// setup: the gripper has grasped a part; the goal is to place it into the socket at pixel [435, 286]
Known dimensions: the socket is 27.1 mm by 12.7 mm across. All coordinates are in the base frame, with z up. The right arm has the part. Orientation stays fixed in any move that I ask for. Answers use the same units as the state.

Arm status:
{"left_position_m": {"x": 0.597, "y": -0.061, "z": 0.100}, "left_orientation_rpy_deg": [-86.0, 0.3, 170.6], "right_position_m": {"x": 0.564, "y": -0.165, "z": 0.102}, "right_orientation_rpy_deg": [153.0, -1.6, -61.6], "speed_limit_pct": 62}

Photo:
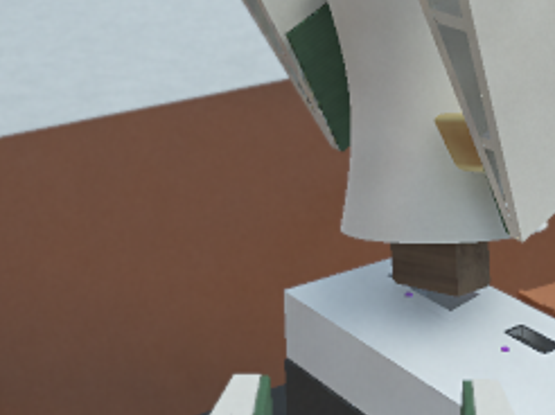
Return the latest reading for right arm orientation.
[153.0, -1.6, -61.6]

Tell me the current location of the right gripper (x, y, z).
{"x": 0.564, "y": -0.165, "z": 0.102}

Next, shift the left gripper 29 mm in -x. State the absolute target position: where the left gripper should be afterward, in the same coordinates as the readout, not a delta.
{"x": 0.568, "y": -0.061, "z": 0.100}
